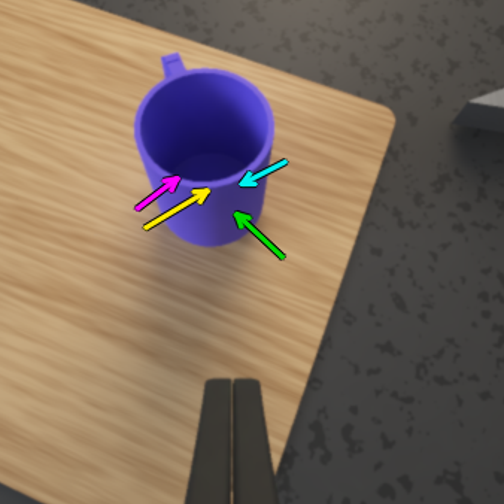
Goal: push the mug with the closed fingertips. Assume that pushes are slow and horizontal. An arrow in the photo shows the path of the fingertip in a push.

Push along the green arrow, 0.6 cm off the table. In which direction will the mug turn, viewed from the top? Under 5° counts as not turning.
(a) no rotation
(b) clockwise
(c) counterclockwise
a
